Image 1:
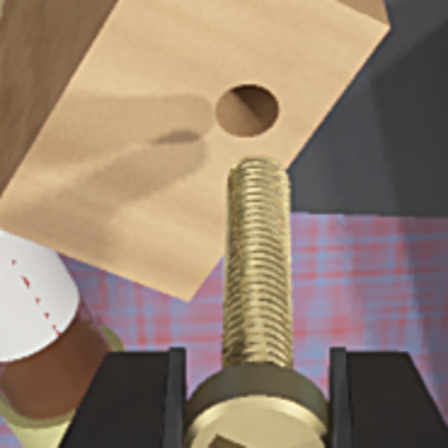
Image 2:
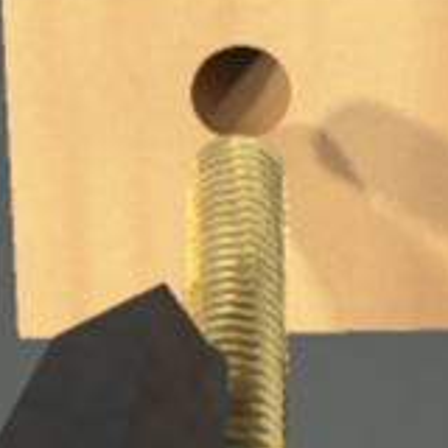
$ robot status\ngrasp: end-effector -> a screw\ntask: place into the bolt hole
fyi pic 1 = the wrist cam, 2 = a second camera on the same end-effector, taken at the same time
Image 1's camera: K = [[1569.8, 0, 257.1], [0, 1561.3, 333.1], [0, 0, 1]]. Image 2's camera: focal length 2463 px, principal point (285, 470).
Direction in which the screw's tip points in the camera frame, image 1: [0.00, -0.59, 0.80]
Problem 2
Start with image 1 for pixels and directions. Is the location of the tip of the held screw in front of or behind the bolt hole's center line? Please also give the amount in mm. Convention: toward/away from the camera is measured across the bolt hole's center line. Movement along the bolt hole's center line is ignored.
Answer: In front, 1 mm
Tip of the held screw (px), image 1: (257, 179)
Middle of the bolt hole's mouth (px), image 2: (240, 93)
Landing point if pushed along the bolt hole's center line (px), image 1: (247, 104)
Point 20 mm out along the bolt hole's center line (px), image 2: (252, 182)
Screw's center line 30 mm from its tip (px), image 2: (231, 385)
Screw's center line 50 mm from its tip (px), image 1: (257, 431)
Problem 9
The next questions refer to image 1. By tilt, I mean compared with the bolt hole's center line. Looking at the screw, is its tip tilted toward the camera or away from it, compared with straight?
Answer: away
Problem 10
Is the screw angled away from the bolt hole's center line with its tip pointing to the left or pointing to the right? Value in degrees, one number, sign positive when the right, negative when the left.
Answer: 3.8
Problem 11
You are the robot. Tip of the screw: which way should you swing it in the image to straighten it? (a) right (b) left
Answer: b
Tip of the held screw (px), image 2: (237, 174)
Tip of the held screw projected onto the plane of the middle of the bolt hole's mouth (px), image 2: (228, 99)
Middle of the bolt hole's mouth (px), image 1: (247, 111)
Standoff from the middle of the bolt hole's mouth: 17 mm
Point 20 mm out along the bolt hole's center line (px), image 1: (259, 202)
